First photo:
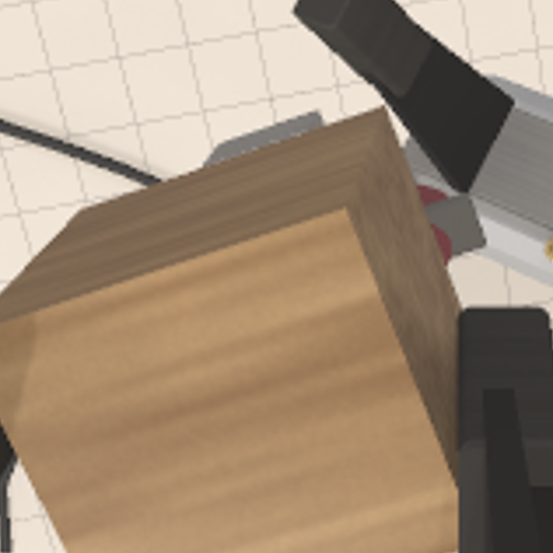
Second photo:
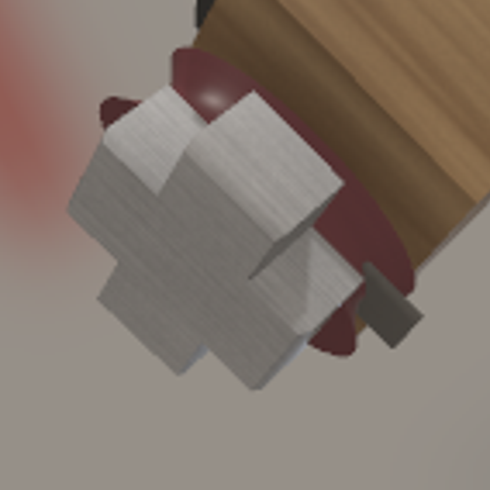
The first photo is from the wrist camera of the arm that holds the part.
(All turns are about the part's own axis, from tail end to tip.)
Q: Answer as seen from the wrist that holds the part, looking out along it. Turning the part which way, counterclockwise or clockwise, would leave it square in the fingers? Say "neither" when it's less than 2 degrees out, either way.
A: clockwise

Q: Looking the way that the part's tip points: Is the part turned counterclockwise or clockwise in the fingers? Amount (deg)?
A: 20 degrees counterclockwise

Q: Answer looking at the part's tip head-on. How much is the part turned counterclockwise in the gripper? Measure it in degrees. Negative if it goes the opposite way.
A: -20

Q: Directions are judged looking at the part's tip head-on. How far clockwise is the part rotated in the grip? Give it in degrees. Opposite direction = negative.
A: 20
